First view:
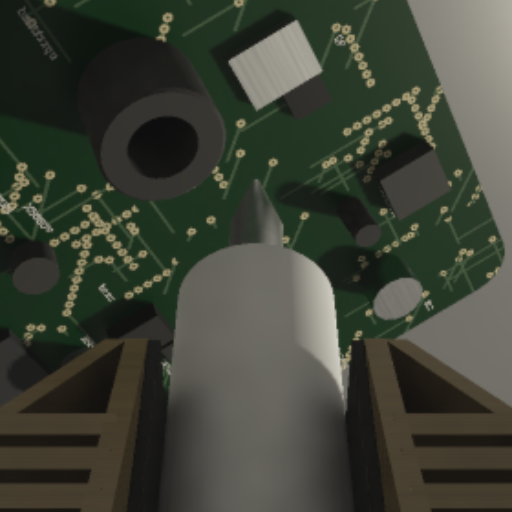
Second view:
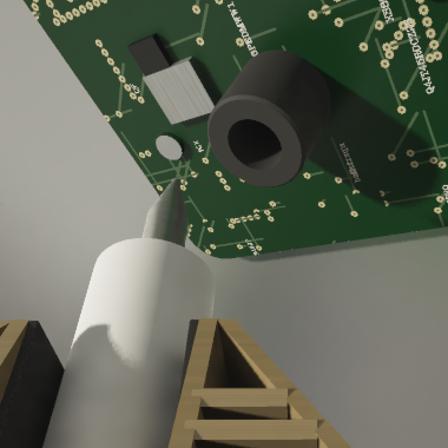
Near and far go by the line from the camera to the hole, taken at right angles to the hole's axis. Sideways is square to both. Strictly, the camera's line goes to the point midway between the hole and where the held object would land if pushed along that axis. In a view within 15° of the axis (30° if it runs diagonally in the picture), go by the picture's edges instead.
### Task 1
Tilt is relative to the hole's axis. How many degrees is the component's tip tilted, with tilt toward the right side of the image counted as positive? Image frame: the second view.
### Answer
-15.1°
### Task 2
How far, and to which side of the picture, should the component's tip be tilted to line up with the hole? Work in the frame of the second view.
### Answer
15.1° to the right
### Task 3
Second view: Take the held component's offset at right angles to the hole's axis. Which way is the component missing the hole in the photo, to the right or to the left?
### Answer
It's missing it to the left.
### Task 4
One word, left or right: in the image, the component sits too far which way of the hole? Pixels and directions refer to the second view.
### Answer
left
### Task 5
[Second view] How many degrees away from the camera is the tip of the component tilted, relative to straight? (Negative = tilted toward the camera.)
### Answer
10.3°
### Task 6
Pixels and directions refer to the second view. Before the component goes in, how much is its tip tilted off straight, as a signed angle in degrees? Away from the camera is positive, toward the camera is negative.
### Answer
+10.3°
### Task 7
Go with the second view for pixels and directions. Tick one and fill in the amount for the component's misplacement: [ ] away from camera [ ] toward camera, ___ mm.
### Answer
Away from camera, 4 mm
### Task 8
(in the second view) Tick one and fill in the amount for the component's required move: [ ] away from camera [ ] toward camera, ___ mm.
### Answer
Toward camera, 4 mm
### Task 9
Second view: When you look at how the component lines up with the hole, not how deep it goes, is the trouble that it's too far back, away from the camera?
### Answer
Yes
